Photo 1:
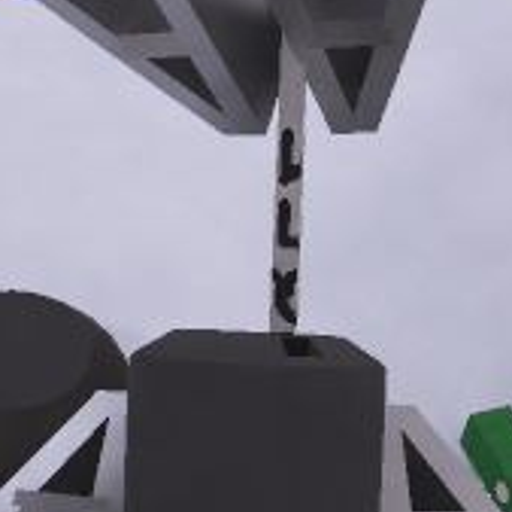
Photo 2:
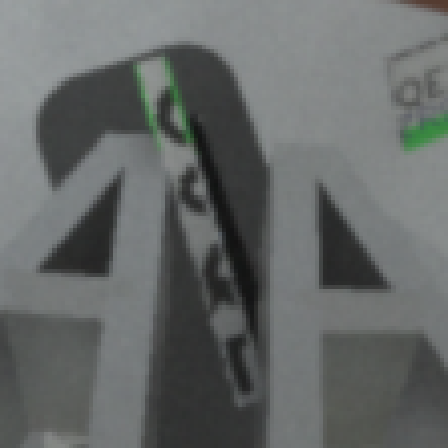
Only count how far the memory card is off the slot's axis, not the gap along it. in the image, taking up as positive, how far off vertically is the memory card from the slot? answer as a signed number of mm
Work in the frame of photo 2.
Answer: +1.5 mm
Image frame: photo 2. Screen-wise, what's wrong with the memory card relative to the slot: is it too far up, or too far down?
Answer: It's too far up on the screen.
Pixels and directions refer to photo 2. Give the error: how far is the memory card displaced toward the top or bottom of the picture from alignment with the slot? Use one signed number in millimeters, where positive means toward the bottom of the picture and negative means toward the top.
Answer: -1.5 mm
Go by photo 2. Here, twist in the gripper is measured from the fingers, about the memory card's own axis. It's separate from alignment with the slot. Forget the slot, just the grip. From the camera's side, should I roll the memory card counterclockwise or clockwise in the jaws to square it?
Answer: clockwise
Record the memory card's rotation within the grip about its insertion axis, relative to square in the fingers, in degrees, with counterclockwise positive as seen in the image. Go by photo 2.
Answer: +20°
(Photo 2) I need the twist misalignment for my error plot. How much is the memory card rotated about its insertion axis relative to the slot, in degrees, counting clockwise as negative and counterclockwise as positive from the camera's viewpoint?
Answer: -3°
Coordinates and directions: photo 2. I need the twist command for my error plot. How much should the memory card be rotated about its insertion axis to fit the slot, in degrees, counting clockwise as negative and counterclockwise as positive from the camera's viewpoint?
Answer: 3°
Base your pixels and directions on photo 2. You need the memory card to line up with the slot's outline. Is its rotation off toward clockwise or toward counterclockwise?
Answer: It's off toward clockwise.
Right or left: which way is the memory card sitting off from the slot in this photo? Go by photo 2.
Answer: left
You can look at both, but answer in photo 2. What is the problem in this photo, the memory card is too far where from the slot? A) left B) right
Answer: A
